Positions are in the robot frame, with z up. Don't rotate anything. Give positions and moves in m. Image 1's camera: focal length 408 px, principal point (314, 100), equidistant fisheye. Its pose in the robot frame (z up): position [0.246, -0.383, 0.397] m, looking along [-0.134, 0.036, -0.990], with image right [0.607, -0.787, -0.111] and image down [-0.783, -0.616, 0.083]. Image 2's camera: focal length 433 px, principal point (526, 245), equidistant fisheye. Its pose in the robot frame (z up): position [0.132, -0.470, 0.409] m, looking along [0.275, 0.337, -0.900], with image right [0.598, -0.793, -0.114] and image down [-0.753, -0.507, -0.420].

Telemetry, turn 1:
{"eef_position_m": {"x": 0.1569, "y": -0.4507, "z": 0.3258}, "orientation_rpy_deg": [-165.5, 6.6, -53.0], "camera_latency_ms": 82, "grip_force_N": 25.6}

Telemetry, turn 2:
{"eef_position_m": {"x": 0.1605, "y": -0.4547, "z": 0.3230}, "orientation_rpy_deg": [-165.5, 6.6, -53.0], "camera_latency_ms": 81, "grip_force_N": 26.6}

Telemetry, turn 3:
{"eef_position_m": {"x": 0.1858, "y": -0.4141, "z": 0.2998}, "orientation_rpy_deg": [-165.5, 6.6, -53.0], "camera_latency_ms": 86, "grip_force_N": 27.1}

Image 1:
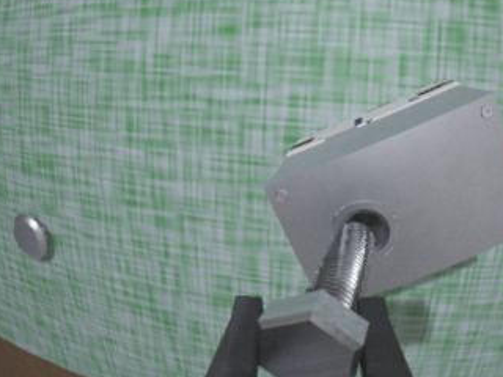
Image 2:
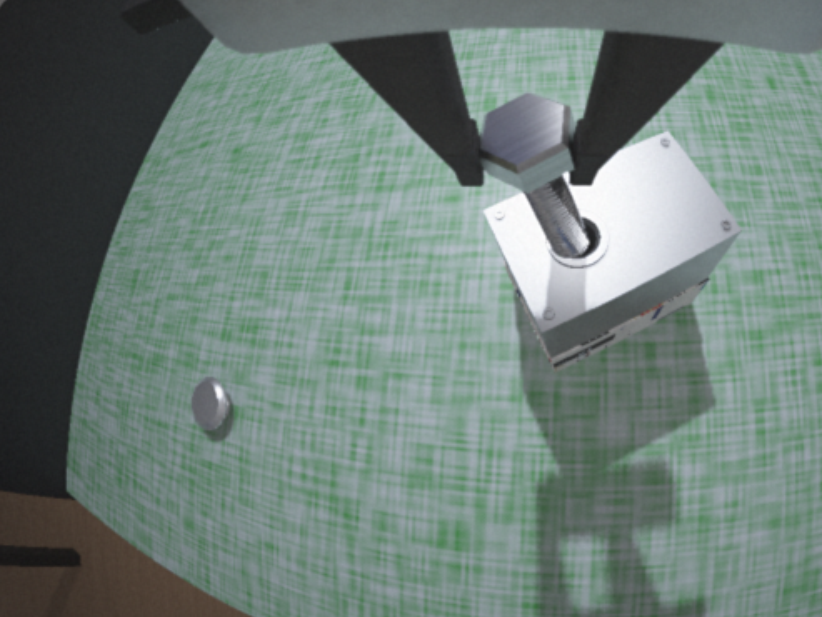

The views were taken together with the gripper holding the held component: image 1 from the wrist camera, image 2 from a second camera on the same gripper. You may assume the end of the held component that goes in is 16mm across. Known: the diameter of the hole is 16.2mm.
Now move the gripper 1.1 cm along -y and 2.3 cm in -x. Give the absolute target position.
{"x": 0.1628, "y": -0.4251, "z": 0.2998}
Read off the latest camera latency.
86 ms
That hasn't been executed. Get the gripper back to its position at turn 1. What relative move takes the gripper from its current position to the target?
{"x": -0.0289, "y": -0.0366, "z": 0.0260}
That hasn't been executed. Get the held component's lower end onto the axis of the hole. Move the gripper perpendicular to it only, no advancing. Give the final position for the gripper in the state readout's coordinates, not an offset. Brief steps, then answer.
Now at {"x": 0.1858, "y": -0.4141, "z": 0.2998}
Move by {"x": 0.0042, "y": -0.0013, "z": 0.0000}
x: 0.1858 + 0.0042 = 0.1900
y: -0.4141 - 0.0013 = -0.4154
z: 0.2998 + 0.0000 = 0.2998
Answer: {"x": 0.1900, "y": -0.4154, "z": 0.2998}
